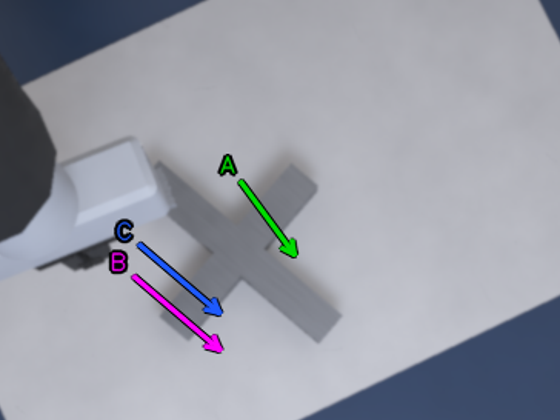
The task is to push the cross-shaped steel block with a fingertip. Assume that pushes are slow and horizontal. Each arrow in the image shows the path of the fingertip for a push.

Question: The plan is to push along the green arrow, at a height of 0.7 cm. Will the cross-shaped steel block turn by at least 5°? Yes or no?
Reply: Yes
